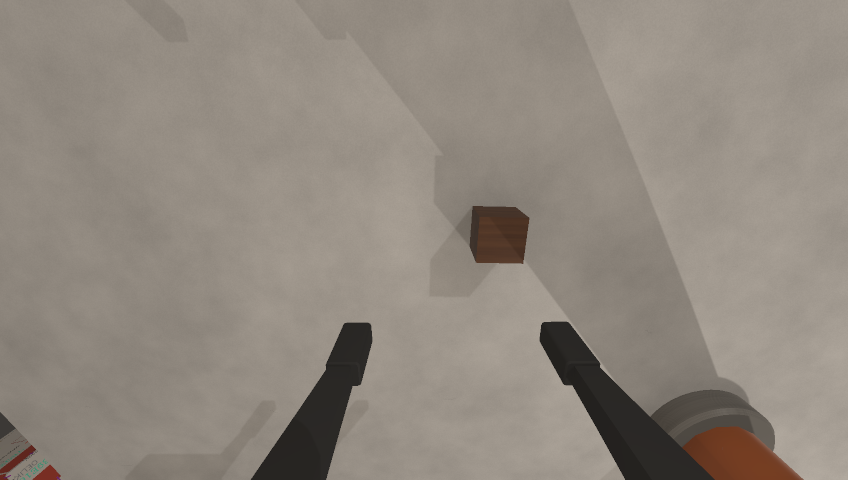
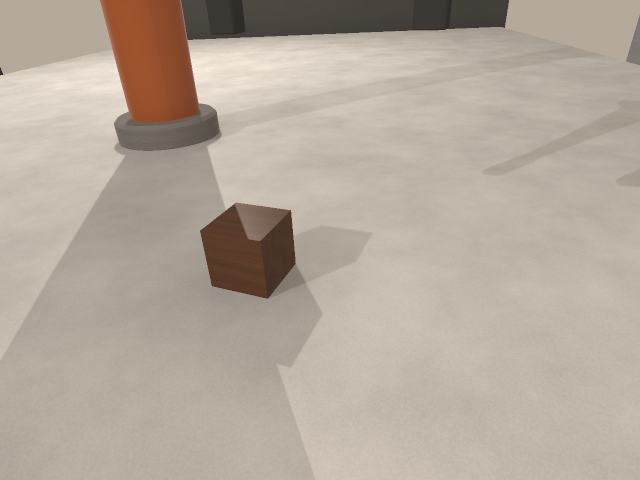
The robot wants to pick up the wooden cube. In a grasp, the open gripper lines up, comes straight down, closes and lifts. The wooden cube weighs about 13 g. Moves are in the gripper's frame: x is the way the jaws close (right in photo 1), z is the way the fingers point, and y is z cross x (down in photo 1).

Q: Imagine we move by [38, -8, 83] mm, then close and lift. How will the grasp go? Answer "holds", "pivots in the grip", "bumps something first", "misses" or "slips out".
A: holds

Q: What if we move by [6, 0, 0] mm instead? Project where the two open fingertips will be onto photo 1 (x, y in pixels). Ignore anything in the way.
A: [387, 332] and [555, 331]

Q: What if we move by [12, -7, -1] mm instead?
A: [405, 318] and [578, 317]

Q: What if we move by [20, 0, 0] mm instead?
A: [426, 332] and [594, 331]

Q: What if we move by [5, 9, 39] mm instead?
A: [396, 299] and [519, 298]
